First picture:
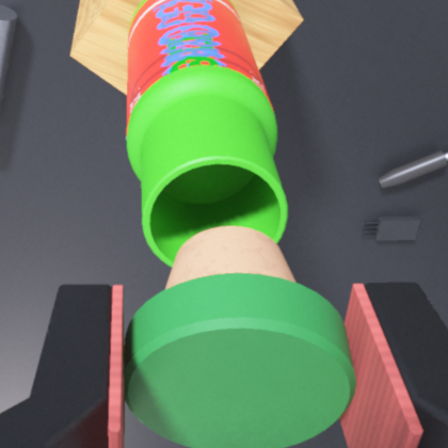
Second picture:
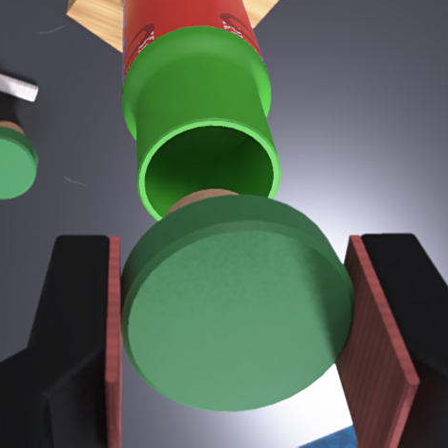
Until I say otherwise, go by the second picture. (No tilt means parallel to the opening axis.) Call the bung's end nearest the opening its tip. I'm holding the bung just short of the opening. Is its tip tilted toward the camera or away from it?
Away from the camera.
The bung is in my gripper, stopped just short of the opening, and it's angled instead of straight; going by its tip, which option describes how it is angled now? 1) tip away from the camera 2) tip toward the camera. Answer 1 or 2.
1
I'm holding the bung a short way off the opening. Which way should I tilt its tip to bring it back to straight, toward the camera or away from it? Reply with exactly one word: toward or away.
toward
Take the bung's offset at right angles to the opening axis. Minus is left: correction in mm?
1.1 mm
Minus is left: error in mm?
-1.1 mm
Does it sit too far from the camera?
Yes.
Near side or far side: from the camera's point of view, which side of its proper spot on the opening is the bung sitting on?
Far side
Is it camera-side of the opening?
No.
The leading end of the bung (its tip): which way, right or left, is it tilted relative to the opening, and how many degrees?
Left, 4°
